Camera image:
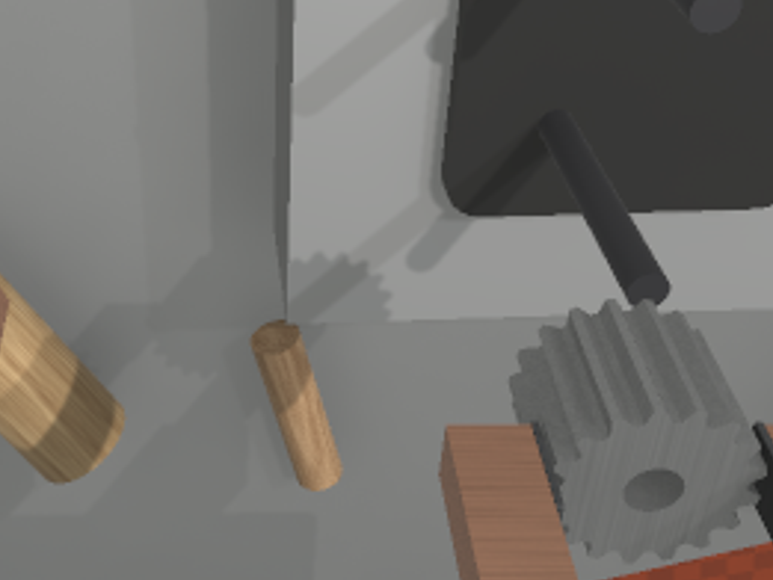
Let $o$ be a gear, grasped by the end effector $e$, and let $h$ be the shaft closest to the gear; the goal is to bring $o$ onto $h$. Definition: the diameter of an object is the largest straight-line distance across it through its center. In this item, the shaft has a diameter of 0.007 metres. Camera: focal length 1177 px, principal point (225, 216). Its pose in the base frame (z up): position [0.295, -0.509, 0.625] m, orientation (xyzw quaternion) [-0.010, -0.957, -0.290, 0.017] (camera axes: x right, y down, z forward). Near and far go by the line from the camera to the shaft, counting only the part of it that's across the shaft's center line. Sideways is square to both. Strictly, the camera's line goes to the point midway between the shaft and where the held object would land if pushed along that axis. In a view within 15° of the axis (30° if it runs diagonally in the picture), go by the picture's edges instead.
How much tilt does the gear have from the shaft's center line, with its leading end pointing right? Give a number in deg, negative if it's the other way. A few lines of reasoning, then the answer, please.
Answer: Leading end at (607, 375)
20 mm back along its center line: (648, 476)
If it were straight, that would be at (654, 476)
The difference has a component of 5.6 px left
At about 7.76 px/mm, that's 5.6 / 7.76 = 0.7 mm
Its rear end leans asin(0.7 / 20) = 2° that way, so its leading end points right
=> 2
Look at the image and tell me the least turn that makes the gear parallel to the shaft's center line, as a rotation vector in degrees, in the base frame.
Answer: [0, -2, 0]
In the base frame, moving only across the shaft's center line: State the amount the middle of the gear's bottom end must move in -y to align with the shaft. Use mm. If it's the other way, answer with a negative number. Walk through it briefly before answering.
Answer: Move right ≈ 11.0 mm, along [-0.87, -0.50, 0.00]
Move away from the camera ≈ 5.6 mm, along [-0.50, 0.87, 0.00]
y: 11.0 × -0.5 + 5.6 × 0.87 = -0.6 mm
=> 0.6
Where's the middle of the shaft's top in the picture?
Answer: (648, 291)
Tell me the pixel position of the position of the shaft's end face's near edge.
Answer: (641, 276)
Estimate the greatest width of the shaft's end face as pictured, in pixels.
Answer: 46
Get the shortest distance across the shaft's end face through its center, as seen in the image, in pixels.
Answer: 33
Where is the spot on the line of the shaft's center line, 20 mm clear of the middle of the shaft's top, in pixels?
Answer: (694, 375)
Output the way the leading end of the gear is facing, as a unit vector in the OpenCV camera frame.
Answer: [0.00, -0.56, 0.83]
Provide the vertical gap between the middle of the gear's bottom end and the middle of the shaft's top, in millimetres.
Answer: 18.7
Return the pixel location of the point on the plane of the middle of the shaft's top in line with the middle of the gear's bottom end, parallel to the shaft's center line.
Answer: (571, 297)
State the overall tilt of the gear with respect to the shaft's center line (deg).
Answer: 2
